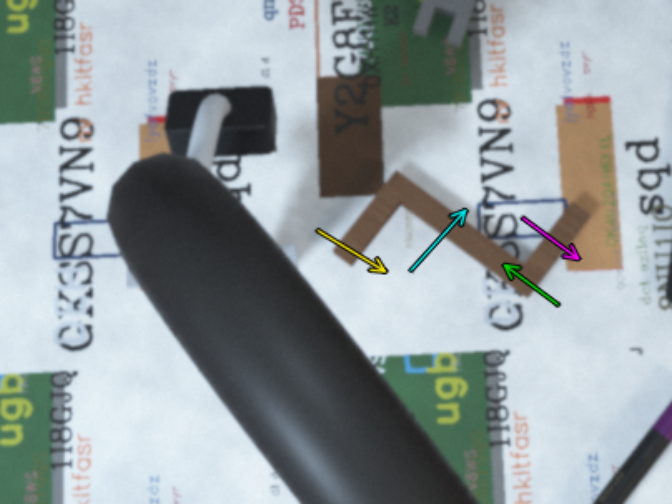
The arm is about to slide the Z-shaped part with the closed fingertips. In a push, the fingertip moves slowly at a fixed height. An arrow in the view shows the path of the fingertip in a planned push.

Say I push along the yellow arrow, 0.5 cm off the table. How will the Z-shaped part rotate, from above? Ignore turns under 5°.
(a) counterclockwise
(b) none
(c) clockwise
a
